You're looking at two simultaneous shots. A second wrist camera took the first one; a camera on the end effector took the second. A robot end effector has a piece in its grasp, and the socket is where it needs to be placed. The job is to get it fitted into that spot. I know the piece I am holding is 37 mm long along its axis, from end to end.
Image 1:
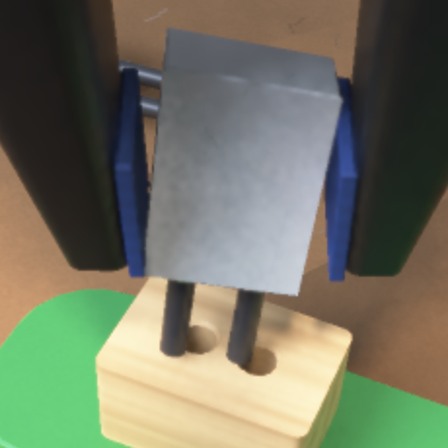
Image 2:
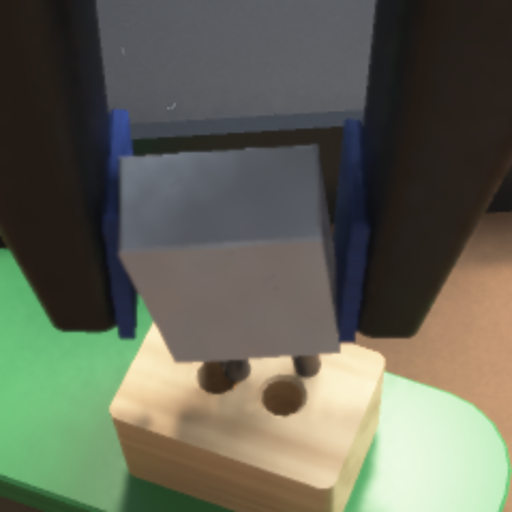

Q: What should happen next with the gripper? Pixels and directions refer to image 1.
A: Tilt the piece's rear end 5° to the left and 10° toward the viewer, pivoting on its tip. Turn it 22° clockwise, as seen from its rear end. Move the piece 2.6 mm to the right and 1.9 mm away from the viewer. Then guide it straight in.
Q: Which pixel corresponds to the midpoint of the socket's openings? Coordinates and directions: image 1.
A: (228, 347)
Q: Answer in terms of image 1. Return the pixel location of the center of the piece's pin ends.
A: (206, 352)
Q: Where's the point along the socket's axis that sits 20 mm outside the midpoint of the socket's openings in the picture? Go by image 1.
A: (236, 222)
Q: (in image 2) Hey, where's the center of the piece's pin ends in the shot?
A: (272, 367)
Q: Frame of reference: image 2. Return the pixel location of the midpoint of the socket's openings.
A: (249, 384)
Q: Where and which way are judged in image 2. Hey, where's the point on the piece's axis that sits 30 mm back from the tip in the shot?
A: (230, 236)
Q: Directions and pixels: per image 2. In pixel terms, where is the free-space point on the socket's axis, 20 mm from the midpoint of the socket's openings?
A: (239, 276)
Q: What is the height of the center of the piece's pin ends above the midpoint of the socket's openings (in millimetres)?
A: 0.8 mm
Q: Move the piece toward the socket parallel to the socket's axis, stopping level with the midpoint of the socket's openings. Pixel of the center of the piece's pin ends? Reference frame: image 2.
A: (272, 371)
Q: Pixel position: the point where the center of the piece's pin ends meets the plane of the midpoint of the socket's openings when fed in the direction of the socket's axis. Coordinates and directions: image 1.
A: (205, 357)
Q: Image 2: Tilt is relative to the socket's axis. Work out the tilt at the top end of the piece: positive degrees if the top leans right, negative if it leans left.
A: -6°
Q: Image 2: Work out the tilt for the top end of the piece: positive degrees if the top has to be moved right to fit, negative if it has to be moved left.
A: +6°
